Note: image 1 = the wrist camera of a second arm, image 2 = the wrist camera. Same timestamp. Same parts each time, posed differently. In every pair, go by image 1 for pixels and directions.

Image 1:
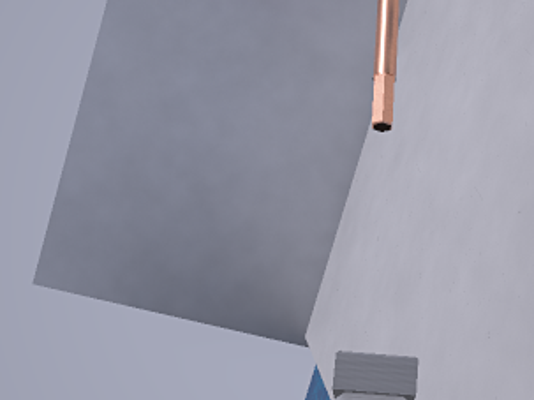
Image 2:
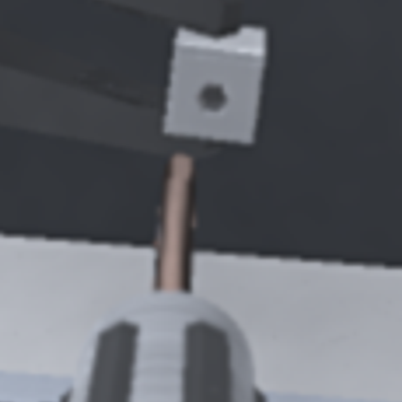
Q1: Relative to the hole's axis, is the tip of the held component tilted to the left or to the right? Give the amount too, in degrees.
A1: 2° right
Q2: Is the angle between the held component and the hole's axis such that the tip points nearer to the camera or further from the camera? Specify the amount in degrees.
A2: 1° nearer
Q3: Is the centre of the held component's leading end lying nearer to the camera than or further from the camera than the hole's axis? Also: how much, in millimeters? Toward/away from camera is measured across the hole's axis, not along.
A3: 3.4 mm nearer
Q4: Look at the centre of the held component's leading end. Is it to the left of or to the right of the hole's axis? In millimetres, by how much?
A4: 2.5 mm left
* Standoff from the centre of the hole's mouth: 41.3 mm

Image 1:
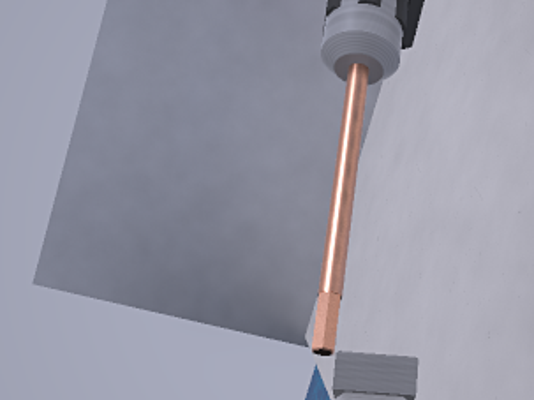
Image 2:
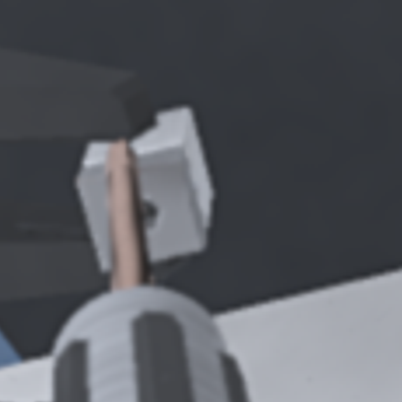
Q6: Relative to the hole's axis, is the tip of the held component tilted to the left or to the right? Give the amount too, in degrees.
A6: 1° left
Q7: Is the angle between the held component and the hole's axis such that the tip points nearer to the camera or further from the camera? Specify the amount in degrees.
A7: 7° nearer
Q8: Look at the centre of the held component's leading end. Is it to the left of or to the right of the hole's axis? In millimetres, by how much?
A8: 8.9 mm left
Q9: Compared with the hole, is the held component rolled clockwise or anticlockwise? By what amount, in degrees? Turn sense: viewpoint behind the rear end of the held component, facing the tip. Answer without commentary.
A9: 0°
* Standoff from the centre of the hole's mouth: 0.8 mm
